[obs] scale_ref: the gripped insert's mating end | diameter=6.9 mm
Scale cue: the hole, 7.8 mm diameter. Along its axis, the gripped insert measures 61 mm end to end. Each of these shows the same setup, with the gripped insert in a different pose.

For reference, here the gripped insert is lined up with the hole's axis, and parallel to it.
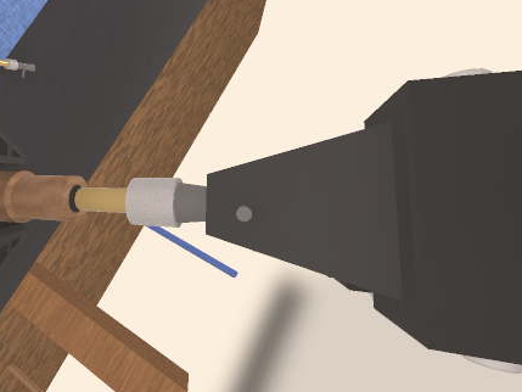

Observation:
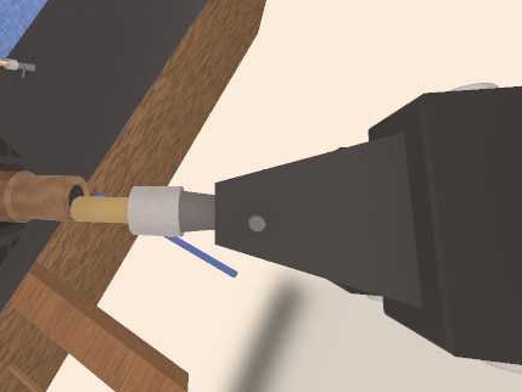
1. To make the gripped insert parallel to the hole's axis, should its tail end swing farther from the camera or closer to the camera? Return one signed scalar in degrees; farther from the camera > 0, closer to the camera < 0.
-5

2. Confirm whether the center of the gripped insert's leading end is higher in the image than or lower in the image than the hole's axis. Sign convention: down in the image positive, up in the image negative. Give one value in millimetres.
2.9

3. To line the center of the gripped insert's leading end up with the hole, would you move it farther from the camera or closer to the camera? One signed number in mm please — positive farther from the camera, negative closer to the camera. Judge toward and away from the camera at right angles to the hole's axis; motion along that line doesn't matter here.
3.7
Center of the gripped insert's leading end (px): (76, 208)
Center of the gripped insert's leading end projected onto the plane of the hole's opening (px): (68, 208)
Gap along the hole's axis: 2.5 mm

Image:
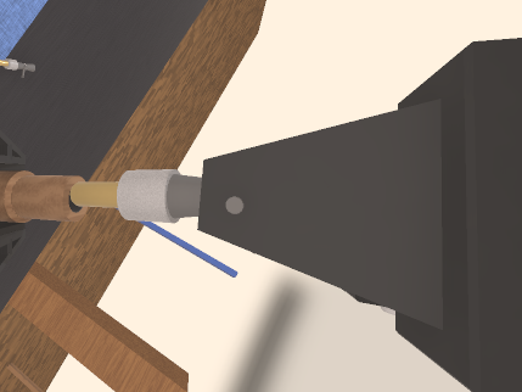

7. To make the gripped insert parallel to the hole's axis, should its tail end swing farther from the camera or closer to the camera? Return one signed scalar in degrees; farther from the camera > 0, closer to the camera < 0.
7

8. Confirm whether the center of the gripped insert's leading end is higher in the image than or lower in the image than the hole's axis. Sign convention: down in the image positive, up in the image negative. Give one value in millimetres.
-1.4

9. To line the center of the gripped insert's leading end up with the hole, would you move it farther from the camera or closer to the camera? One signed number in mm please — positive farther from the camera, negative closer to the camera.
3.1
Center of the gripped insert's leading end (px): (77, 193)
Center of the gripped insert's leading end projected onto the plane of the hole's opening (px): (71, 193)
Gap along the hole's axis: 2.1 mm

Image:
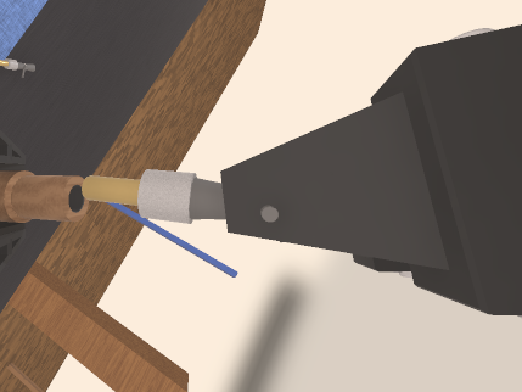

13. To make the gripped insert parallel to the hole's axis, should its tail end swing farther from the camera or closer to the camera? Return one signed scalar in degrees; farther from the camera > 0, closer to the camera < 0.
-3

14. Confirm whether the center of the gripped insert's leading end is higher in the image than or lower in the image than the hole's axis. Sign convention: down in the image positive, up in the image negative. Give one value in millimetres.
-3.3

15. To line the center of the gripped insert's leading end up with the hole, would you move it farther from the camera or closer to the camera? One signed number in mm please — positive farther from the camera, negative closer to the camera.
3.0
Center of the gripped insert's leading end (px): (87, 187)
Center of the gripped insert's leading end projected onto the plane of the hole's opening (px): (71, 187)
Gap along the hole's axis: 5.3 mm

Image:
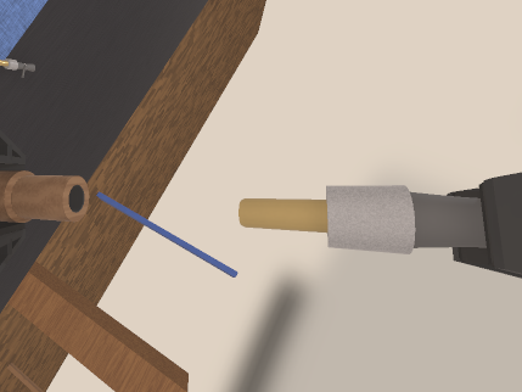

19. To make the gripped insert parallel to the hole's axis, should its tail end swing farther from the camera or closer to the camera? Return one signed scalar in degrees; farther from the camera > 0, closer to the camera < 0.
10

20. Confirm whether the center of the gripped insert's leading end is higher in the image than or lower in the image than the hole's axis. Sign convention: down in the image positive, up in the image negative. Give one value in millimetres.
1.8
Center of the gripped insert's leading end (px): (241, 212)
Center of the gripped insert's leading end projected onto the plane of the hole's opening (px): (76, 204)
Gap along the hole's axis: 46.2 mm

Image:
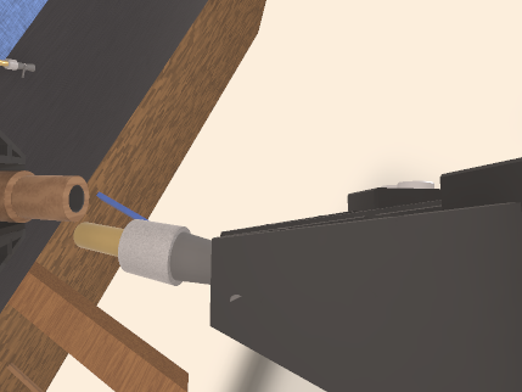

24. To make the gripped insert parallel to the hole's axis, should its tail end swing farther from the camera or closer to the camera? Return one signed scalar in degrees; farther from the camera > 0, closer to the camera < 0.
11

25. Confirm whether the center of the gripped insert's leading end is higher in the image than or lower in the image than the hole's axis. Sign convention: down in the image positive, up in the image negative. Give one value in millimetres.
9.8

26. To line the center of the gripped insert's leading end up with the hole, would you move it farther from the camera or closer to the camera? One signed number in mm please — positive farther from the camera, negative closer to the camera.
3.8
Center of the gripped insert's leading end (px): (81, 234)
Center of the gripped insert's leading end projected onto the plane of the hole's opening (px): (65, 232)
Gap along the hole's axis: 5.1 mm

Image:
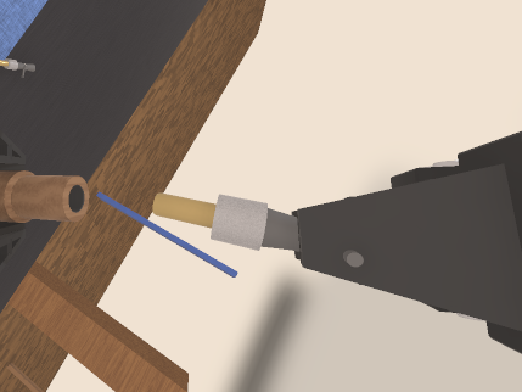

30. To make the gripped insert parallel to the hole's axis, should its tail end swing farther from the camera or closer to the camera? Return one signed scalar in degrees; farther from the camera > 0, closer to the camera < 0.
-4

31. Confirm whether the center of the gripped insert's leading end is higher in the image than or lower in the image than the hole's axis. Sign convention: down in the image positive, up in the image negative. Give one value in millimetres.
0.5

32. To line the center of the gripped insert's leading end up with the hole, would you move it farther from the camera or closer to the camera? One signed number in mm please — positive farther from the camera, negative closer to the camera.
-8.3
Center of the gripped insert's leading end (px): (155, 203)
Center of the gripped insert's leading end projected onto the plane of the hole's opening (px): (91, 200)
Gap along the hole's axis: 21.8 mm

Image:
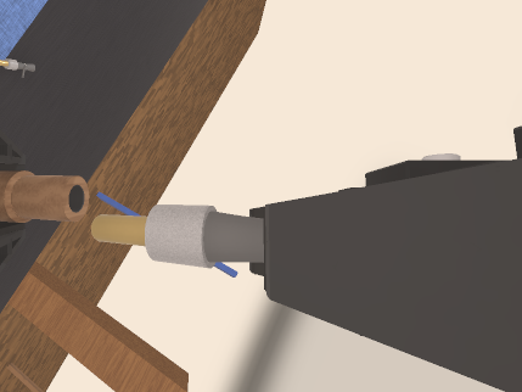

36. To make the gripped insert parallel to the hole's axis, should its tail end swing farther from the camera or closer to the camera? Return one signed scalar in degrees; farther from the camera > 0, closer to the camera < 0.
9

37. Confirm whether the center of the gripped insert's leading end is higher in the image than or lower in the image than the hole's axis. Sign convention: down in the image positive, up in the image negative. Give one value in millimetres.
7.5

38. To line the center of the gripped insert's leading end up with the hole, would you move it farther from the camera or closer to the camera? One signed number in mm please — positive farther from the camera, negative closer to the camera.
6.3
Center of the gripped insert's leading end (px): (98, 227)
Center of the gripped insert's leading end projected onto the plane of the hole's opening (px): (61, 224)
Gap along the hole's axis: 11.6 mm
